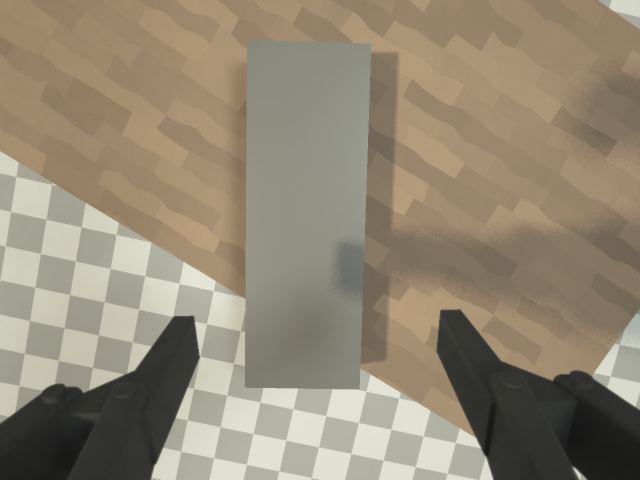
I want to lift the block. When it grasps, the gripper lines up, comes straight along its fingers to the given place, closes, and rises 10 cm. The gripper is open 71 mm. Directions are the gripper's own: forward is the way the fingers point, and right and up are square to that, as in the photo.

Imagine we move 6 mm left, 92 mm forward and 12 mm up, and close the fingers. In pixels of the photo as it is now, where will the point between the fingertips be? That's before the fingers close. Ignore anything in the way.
(302, 206)

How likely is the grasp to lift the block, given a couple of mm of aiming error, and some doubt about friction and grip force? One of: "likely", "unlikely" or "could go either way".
could go either way

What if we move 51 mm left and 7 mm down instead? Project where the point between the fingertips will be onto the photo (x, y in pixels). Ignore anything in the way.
(148, 360)

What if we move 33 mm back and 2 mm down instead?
(320, 424)
